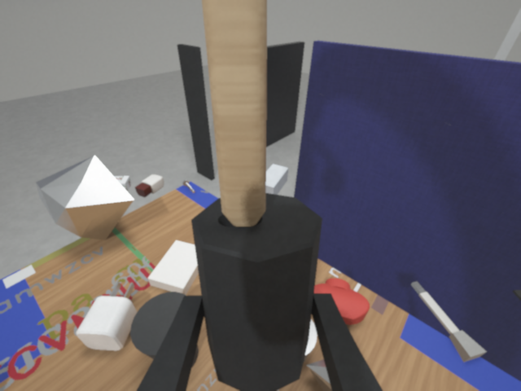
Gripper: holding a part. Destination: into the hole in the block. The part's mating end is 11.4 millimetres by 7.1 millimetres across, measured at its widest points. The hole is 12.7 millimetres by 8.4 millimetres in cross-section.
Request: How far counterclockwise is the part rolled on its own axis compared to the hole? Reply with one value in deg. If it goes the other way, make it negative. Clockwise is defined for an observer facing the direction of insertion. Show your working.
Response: Across its leading end, its midline runs from (231, 221) to (257, 221)
Matched to the hole, that would run from (231, 221) to (257, 221)
So it's rolled about 0°
=> 0
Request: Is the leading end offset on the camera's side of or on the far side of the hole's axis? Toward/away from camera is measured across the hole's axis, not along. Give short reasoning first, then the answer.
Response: Leading end at (244, 221), hole at (240, 218)
Gap along the axis ≈ 1.3 mm
Pushed straight in, it lands at (244, 225)
Its miss has a component of 7.1 px towards the camera
Scale that way ≈ 1.85 px/mm
Offset = 7.1 / 1.85 = 3.8 mm
=> camera's side
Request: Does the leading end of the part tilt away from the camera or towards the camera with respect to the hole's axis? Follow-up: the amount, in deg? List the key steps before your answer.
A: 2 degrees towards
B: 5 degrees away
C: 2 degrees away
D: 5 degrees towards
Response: If it were straight, the part would be seen about 60° from end-on
It's seen about 55° from end-on
Its tail end leans 60 - 55 = 5° towards the camera, so its leading end points away from the camera
=> B
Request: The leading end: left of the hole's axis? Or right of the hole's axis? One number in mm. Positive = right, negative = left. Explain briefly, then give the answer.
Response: Leading end at (244, 221), hole at (240, 218)
Gap along the axis ≈ 1.3 mm
Pushed straight in, it lands at (244, 225)
Its miss has a component of 3.9 px right
Scale that way ≈ 3.62 px/mm
Offset = 3.9 / 3.62 = 1.1 mm
=> 1.1
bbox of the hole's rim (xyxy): [217, 211, 262, 226]
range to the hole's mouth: 7.2 cm
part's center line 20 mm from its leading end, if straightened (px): (241, 148)
